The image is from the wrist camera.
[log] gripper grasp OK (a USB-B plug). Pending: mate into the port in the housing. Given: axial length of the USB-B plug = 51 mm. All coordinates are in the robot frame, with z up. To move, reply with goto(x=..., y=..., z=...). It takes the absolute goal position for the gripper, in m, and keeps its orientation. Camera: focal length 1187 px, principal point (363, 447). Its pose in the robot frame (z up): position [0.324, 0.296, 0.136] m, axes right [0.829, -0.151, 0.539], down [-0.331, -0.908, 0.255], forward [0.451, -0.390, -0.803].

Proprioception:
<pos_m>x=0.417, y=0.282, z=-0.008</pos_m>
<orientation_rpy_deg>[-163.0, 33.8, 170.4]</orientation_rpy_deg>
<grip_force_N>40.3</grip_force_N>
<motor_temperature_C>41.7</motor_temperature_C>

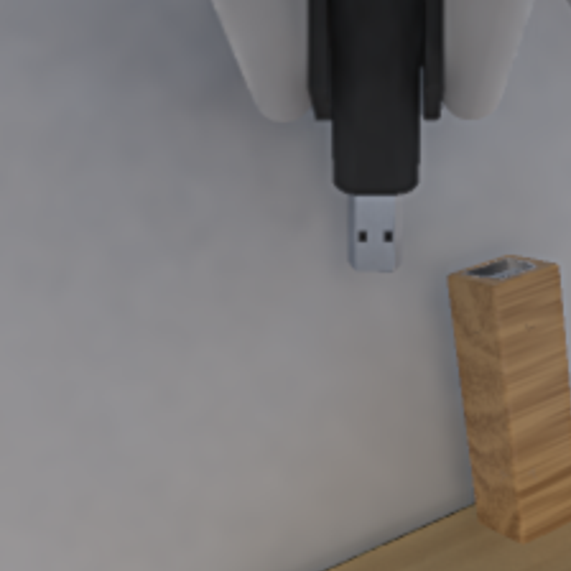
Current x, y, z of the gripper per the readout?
x=0.417, y=0.282, z=-0.008
